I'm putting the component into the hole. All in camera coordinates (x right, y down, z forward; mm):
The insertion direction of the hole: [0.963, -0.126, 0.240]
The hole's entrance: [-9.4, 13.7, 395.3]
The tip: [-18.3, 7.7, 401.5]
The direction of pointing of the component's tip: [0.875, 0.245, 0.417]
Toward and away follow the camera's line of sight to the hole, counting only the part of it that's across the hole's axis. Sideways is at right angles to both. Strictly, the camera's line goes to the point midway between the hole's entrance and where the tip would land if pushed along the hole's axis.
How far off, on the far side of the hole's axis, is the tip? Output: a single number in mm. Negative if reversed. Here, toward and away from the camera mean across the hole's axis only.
7.8

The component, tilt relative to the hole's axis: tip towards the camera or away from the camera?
Away

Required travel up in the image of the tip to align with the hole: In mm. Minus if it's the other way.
-7.3

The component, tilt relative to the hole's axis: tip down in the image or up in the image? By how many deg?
Down, 21°
